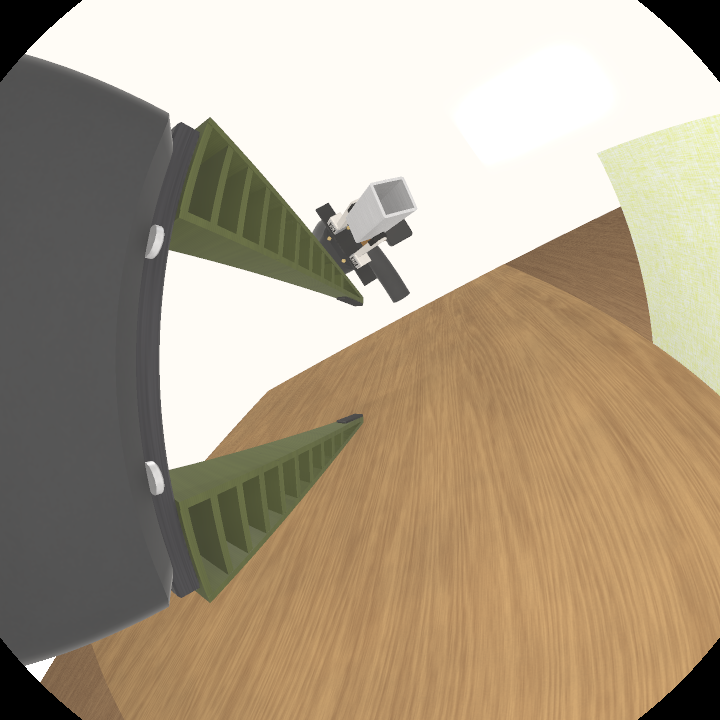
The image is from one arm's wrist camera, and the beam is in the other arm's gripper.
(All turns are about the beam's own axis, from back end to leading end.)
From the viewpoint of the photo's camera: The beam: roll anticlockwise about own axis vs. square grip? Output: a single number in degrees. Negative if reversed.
-11

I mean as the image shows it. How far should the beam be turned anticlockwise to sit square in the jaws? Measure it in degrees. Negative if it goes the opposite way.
11

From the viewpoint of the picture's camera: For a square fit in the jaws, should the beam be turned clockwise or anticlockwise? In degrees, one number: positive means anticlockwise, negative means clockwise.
11

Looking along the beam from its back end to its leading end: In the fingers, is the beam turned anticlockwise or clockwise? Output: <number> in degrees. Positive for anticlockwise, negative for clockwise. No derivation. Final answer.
11
